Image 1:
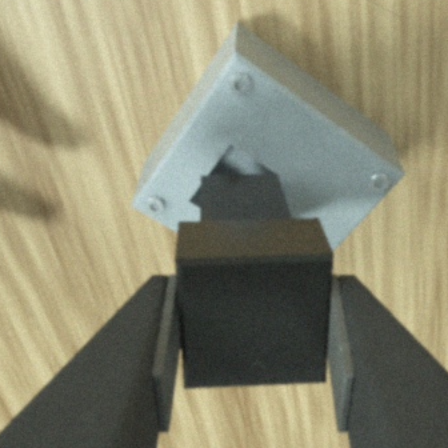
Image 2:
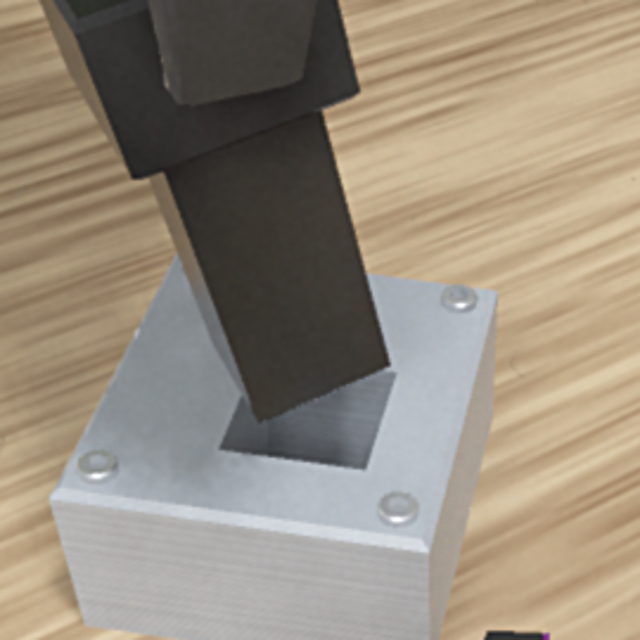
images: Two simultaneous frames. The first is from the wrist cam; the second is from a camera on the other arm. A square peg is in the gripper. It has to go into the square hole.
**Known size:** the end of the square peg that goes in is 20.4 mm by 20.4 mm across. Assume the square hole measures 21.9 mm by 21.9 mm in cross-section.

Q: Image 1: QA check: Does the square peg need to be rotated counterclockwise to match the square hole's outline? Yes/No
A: No
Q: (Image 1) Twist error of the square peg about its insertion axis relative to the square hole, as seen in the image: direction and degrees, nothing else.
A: counterclockwise 35°
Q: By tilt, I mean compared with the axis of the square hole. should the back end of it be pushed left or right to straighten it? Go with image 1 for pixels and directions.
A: left
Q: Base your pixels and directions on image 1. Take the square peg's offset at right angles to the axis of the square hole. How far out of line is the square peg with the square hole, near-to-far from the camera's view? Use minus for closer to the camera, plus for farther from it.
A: -0.7 mm
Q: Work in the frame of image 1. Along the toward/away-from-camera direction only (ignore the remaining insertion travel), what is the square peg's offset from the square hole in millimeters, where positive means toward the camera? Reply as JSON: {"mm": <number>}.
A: {"mm": 0.7}
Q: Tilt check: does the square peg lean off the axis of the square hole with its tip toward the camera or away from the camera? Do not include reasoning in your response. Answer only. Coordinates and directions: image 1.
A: away
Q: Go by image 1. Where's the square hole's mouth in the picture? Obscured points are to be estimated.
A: (240, 193)
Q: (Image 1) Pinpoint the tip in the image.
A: (239, 208)
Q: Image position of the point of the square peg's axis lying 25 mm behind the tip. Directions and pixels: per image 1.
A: (244, 244)
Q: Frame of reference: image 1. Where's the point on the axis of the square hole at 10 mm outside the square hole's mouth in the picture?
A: (240, 210)
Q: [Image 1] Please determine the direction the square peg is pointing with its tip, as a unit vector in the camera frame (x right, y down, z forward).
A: [-0.07, -0.47, 0.88]
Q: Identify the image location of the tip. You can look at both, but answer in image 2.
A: (302, 360)
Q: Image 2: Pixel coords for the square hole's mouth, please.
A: (310, 409)
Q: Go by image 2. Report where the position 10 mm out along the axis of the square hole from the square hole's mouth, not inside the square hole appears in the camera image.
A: (306, 358)
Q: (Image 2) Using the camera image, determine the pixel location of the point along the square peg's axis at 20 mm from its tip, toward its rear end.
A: (265, 249)
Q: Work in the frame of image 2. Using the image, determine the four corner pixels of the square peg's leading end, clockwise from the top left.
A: (224, 350), (335, 304), (382, 370), (265, 421)
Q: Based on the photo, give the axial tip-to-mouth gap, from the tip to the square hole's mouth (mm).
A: 10.1
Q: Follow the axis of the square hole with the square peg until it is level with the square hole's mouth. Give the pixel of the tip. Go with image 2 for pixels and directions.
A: (306, 411)
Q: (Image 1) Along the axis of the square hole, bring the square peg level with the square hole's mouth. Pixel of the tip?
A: (240, 191)
